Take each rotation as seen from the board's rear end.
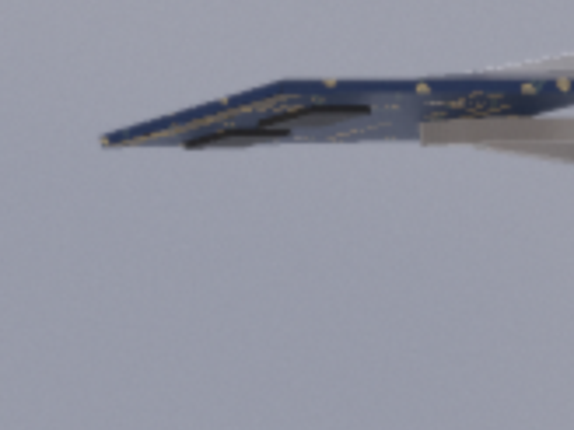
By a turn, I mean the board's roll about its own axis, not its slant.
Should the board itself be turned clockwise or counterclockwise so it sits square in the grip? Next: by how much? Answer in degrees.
counterclockwise, 7 degrees

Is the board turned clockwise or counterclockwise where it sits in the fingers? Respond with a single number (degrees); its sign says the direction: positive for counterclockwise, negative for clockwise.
-7
